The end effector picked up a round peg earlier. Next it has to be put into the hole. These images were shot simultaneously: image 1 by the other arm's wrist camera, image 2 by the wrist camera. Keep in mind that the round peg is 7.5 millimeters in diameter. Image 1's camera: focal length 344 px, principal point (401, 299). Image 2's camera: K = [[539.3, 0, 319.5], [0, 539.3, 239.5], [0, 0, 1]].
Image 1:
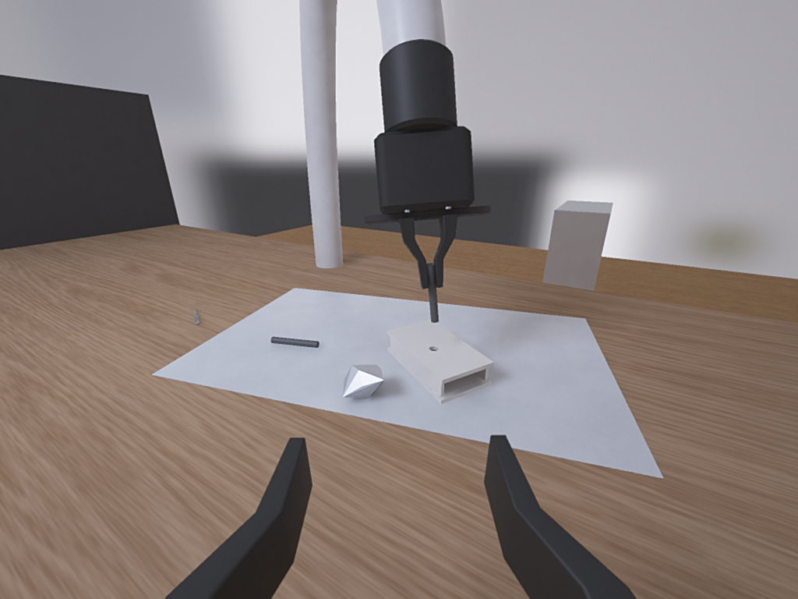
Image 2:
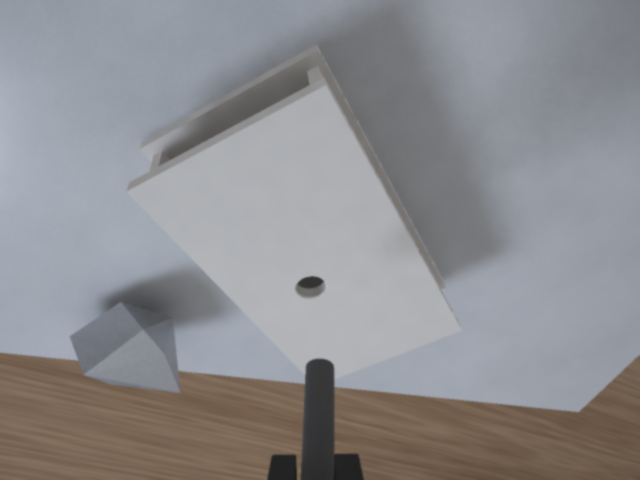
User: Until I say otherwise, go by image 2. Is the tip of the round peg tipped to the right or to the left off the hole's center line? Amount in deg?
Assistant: right, 6°
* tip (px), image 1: (434, 321)
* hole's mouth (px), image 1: (433, 348)
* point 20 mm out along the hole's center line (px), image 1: (434, 329)
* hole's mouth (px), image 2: (311, 287)
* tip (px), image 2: (319, 367)
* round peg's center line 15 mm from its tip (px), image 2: (318, 419)
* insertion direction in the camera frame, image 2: [-0.09, -0.65, 0.75]
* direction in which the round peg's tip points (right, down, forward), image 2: [0.02, -0.65, 0.76]
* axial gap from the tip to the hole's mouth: 29.0 mm
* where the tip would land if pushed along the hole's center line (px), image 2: (311, 287)
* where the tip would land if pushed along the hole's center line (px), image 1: (433, 348)

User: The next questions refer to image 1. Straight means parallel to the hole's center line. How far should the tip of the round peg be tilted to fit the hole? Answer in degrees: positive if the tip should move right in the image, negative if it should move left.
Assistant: -6°

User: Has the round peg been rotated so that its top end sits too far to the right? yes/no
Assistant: no
